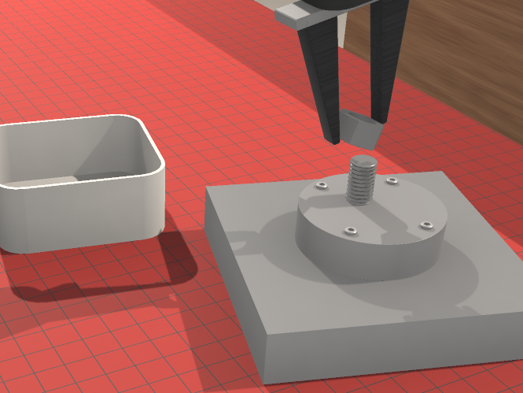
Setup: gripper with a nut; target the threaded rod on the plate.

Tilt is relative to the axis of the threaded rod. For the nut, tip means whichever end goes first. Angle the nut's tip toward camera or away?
away
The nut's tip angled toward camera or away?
toward
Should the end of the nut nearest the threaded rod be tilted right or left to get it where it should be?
right
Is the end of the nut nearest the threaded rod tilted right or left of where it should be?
left
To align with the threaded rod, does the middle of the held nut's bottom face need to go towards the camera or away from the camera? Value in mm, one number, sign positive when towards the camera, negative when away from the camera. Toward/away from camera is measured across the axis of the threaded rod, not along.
-4.5
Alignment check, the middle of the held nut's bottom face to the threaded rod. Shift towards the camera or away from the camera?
away
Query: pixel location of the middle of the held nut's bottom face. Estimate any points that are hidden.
(352, 140)
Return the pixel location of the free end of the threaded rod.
(364, 160)
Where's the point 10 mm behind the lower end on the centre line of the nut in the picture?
(359, 124)
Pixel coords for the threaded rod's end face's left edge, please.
(351, 158)
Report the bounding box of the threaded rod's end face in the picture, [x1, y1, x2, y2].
[351, 154, 376, 165]
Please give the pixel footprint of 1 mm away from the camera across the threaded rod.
0.7
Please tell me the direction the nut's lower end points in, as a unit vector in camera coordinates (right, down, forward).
[-0.32, 0.87, 0.37]
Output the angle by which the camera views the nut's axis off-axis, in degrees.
80°
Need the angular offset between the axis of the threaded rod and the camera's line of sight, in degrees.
65°
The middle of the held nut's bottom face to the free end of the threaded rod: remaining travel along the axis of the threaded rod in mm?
13.4 mm
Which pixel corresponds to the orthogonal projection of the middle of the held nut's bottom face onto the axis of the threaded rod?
(367, 138)
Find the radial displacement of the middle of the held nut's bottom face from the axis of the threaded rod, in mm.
9.0 mm
